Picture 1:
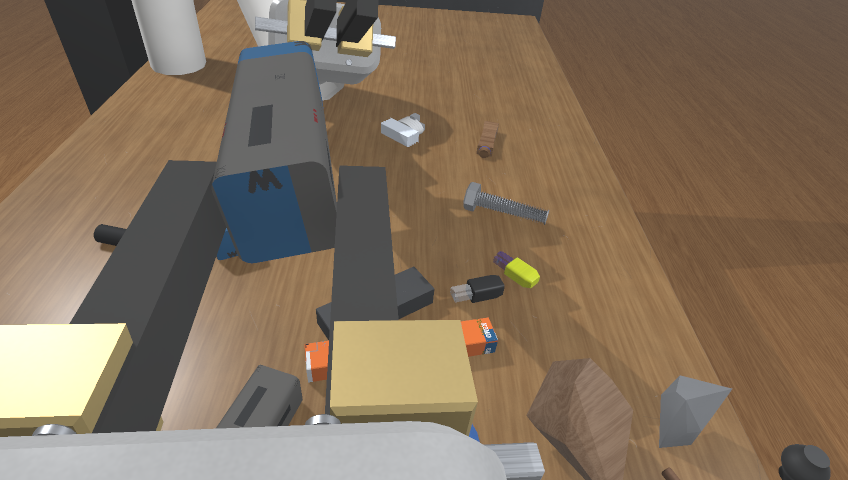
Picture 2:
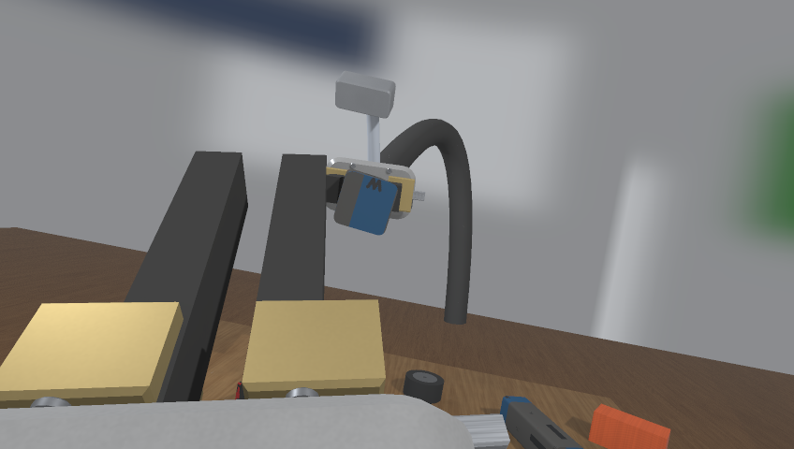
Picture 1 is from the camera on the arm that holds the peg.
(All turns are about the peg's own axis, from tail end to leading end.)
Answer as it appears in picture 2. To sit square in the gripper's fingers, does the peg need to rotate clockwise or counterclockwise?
counterclockwise

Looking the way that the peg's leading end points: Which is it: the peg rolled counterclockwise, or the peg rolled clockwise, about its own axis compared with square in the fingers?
counterclockwise

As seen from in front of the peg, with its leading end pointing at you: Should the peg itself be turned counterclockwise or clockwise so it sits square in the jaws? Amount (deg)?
counterclockwise, 10 degrees

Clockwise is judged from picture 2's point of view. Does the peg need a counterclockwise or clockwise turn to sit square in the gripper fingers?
counterclockwise
